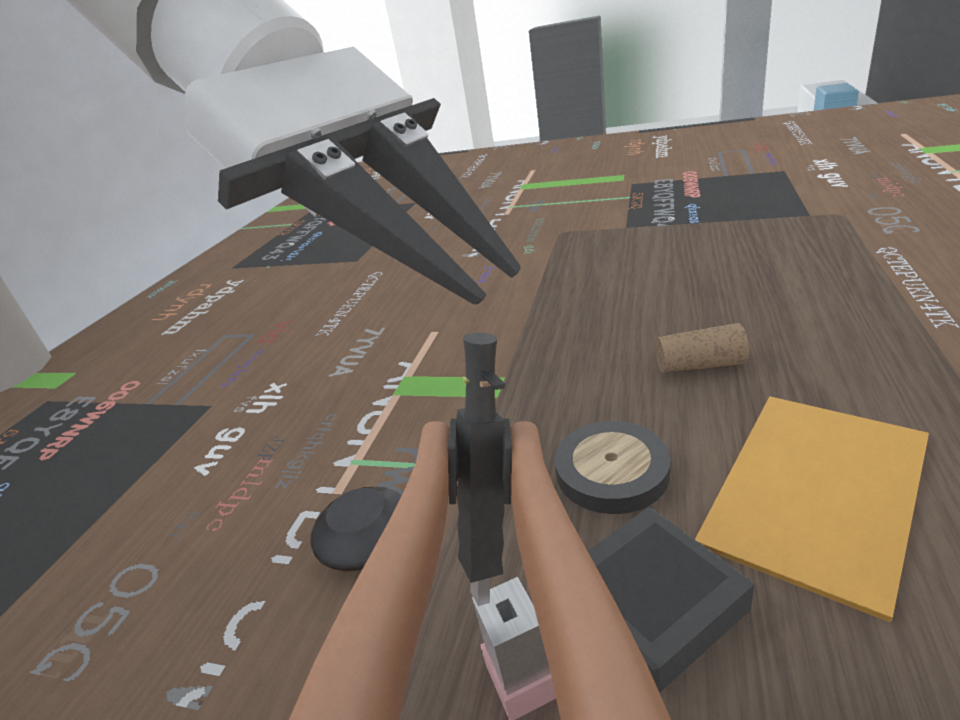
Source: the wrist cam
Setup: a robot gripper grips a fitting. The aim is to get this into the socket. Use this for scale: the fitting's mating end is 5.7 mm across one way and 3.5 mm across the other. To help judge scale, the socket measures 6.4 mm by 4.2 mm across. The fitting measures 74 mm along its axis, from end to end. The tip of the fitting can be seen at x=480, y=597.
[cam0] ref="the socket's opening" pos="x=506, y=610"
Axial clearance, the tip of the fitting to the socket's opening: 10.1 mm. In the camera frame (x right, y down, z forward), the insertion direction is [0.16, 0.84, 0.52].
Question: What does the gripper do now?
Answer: Tilt the fitting's tail end 11.2 deg left and 9.1 deg to the near side, pivoting on its tip. Move the fitting 6.2 mm right and 1.4 mm to the far side. Then push it straight in.

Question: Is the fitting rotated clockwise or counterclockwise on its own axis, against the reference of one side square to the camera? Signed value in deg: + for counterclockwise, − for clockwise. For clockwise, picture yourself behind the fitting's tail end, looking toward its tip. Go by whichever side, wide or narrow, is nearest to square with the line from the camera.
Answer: 21.1

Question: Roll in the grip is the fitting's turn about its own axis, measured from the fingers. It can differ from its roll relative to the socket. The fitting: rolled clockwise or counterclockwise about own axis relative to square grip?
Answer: counterclockwise

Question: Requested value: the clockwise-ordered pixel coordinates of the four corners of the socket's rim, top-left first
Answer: x=495, y=604, x=508, y=598, x=517, y=616, x=504, y=622

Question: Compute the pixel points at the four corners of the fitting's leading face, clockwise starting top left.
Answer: x=470, y=592, x=482, y=589, x=490, y=603, x=477, y=606

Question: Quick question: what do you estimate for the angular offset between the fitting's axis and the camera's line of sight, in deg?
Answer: 46.7 deg

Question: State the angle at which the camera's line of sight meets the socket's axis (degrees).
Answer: 35.2 deg

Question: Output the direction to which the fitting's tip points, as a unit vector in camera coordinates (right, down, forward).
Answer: [0.00, 0.93, 0.36]

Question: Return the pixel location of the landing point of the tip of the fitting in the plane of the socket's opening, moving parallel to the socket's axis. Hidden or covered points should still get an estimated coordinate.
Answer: x=486, y=620
